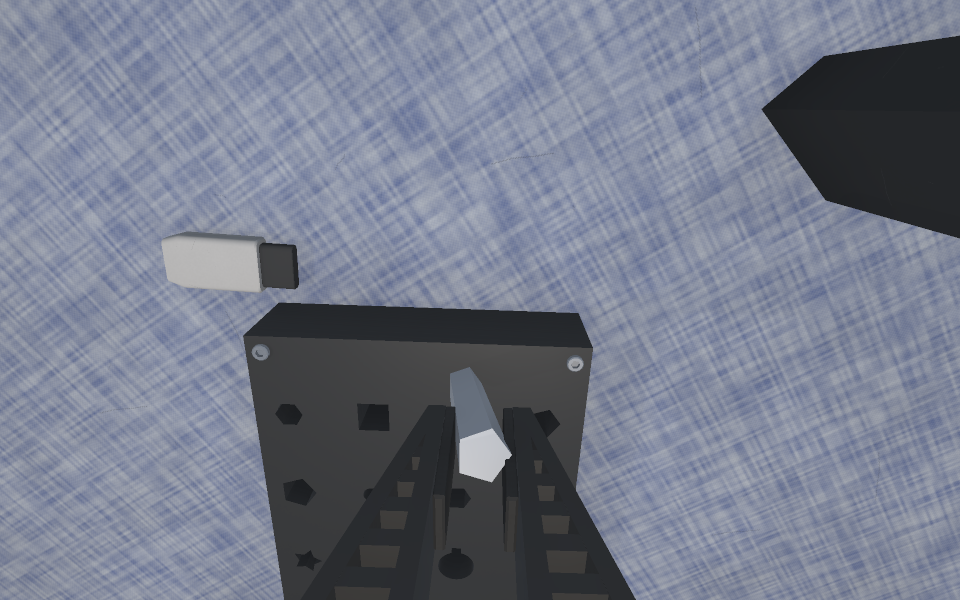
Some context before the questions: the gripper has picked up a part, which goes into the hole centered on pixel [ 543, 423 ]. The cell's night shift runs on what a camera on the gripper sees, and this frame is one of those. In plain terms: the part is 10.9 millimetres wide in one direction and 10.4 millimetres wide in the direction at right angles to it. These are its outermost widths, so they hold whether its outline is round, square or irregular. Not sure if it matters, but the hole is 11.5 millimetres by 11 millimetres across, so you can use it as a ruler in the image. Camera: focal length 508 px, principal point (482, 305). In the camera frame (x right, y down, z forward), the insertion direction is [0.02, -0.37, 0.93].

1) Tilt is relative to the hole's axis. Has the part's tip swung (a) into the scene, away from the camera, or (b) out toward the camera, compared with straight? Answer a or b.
a
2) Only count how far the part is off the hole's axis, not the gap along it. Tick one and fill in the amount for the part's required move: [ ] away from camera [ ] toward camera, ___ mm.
Away from camera, 21 mm
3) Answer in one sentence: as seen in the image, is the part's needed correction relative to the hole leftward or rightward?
Its needed correction is rightward.
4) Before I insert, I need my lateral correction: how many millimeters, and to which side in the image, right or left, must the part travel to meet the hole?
26 mm, right
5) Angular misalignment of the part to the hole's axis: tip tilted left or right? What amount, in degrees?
left, 7.3 degrees
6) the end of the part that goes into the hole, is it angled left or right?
left
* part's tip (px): (464, 383)
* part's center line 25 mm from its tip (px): (469, 403)
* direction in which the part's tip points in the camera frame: [-0.09, -0.07, 0.99]
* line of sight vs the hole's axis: 34.9 degrees
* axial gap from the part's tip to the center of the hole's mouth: 7 mm
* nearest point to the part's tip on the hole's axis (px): (545, 435)
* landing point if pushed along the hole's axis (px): (465, 373)
